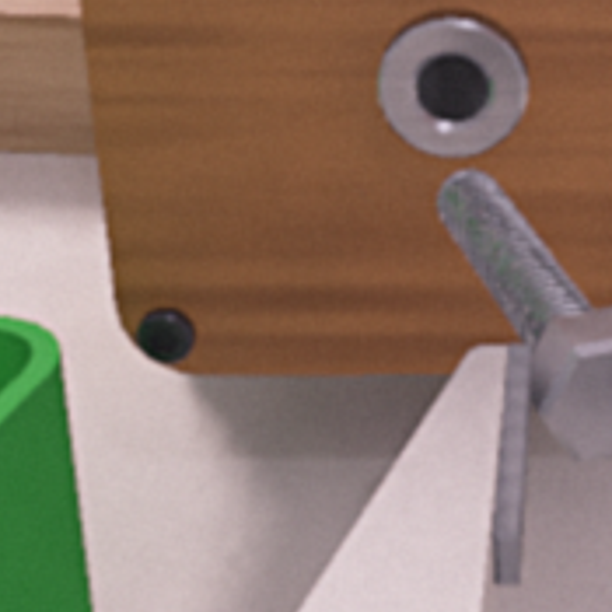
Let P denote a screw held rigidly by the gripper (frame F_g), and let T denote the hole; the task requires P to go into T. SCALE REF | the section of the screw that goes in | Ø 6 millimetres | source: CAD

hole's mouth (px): (451,91)
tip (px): (467,198)
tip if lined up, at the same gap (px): (437,164)
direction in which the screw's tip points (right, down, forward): [-0.33, -0.27, 0.90]
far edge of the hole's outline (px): (446,125)
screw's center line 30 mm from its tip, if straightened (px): (440,371)
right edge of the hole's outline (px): (488,97)

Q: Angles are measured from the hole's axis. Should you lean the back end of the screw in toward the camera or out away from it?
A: away

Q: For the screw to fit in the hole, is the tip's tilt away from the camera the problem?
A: Yes

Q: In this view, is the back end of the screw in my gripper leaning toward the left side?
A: No

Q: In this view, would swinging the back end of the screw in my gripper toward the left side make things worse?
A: No

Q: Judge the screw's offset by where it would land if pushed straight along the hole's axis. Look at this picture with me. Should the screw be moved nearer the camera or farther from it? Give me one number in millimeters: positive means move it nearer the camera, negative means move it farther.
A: +2.9 mm

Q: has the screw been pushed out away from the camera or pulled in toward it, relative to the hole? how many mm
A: pushed out away from the camera, 2.9 mm
